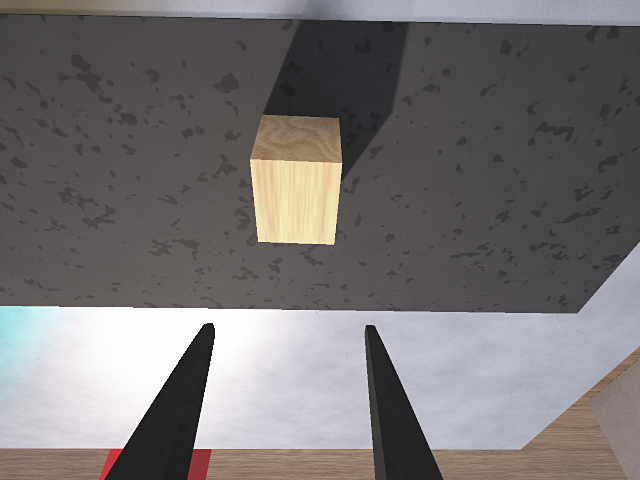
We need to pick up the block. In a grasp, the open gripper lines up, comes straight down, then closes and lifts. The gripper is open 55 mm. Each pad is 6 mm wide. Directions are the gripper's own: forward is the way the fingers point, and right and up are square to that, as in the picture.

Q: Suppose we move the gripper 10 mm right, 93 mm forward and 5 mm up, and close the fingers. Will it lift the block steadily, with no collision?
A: No

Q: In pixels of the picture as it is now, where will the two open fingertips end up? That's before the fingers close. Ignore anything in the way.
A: [268, 174] and [370, 175]
